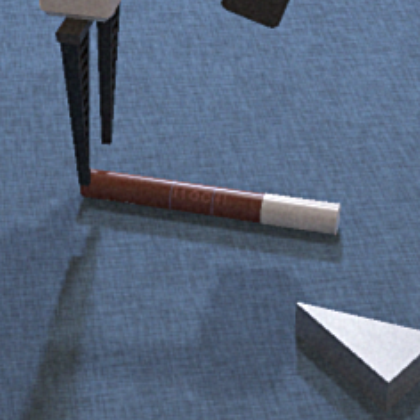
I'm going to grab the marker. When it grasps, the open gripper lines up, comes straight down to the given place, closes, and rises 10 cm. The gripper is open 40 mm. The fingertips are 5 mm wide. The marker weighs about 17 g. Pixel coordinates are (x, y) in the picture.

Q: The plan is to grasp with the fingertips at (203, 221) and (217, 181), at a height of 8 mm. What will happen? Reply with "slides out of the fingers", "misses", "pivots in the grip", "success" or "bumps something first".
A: success
